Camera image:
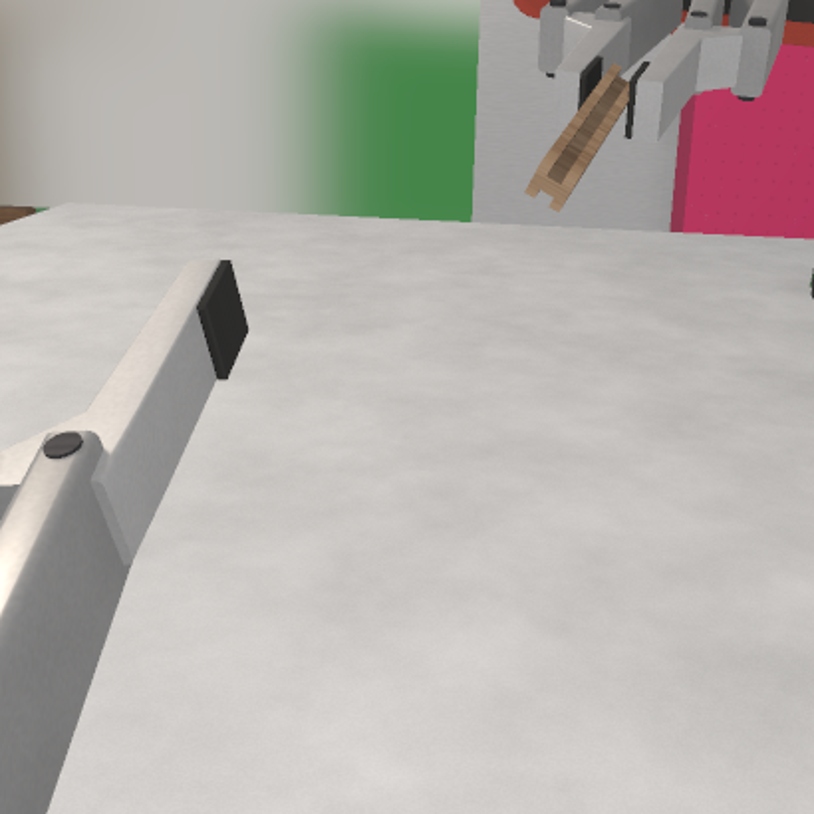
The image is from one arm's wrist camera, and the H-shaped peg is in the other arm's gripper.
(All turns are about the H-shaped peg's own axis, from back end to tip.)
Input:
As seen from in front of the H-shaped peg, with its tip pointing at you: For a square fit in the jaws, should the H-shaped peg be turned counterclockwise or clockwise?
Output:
Counterclockwise
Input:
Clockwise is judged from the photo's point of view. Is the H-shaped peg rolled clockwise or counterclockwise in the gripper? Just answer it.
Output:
Clockwise
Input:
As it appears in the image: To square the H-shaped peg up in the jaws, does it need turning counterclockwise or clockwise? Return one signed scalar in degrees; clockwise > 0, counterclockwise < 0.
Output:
-24
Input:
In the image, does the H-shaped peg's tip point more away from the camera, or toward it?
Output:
Toward
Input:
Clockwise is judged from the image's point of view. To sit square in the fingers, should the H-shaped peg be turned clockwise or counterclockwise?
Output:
Counterclockwise
